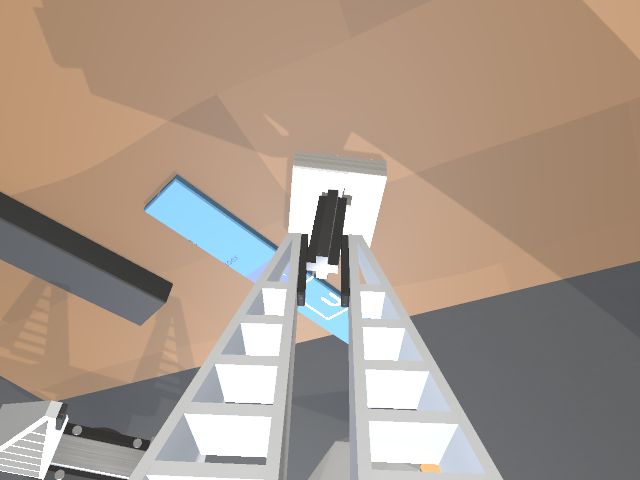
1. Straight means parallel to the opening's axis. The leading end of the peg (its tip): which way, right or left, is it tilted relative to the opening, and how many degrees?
Right, 4°

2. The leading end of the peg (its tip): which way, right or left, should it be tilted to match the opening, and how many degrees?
Left, 4°

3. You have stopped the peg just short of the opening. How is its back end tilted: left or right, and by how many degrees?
Left, 4°

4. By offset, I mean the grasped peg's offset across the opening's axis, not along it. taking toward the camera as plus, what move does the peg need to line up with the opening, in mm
-2.5 mm

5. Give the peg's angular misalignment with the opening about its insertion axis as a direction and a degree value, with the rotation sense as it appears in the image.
anticlockwise 5 deg

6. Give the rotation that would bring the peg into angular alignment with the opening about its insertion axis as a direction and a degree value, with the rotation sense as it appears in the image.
clockwise 5 deg

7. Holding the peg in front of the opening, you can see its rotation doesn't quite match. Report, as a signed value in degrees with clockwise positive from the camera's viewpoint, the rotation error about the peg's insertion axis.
-5 degrees

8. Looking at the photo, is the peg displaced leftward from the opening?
Yes

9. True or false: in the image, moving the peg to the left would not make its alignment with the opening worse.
False

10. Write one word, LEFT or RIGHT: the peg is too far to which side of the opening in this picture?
LEFT
